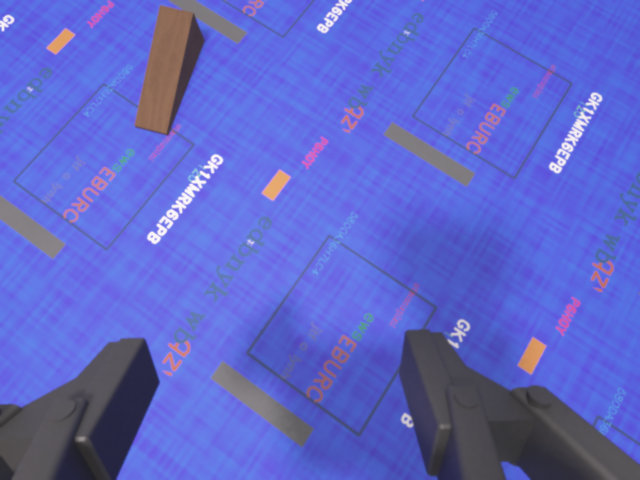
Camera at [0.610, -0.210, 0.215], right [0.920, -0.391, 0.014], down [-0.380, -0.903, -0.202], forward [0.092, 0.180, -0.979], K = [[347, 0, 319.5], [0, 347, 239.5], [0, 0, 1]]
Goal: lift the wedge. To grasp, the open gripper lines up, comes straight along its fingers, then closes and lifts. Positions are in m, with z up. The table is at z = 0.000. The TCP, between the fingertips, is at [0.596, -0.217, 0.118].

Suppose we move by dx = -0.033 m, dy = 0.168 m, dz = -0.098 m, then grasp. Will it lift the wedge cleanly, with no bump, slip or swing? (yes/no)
no
